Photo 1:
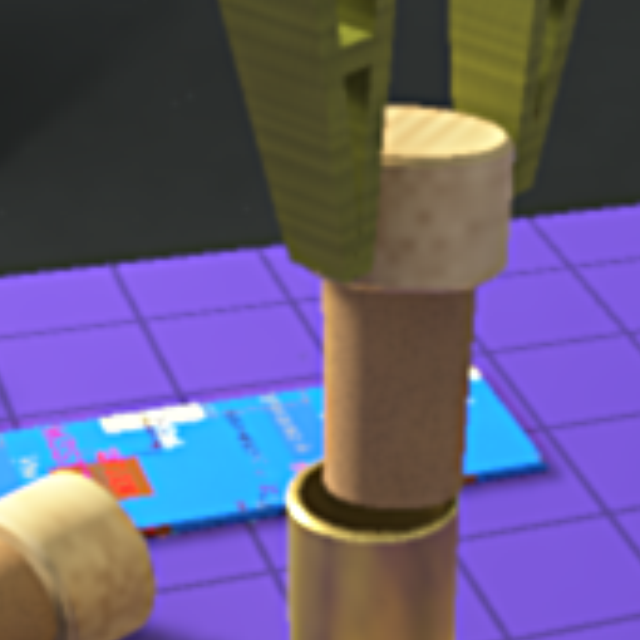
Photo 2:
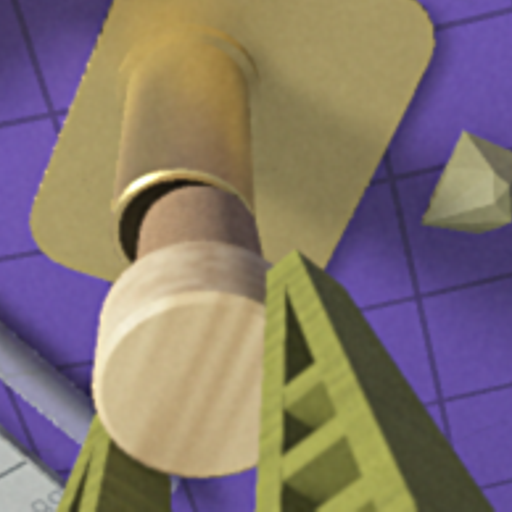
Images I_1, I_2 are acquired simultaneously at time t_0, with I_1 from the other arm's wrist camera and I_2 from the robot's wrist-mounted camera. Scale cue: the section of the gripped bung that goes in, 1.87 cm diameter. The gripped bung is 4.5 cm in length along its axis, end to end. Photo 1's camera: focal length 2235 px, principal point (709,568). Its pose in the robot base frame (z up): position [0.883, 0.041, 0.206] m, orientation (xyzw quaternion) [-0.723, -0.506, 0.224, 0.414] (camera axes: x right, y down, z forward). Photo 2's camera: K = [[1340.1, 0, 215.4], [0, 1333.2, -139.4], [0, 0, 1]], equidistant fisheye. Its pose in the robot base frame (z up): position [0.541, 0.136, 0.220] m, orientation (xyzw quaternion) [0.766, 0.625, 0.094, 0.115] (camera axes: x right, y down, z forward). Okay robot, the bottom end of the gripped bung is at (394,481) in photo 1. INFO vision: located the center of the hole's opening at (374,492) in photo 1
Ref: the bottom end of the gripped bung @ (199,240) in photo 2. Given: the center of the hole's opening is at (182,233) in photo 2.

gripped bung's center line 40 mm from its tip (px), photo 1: (403,174)
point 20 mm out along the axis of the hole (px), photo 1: (376,354)
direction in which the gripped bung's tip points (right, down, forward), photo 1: [-0.08, 0.91, 0.41]
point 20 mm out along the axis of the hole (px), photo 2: (179,311)
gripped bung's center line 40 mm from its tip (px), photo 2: (203,370)
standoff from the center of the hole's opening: 1.6 mm
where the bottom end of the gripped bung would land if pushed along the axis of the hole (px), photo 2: (199,234)
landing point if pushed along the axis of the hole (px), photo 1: (394,492)
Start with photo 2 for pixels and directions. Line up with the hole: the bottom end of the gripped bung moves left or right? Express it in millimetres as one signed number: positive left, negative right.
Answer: +2.5
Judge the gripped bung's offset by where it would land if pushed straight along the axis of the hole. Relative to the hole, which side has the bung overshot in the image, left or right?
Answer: Right
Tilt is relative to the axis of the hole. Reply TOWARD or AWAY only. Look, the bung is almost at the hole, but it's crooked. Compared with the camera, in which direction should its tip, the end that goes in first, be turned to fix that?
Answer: TOWARD
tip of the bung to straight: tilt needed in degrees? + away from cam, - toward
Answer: -9.7°
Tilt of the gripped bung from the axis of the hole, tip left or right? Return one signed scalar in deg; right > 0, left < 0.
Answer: -1.1
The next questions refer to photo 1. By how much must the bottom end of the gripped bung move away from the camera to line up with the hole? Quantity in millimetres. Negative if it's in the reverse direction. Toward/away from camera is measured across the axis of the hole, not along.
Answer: 0.0
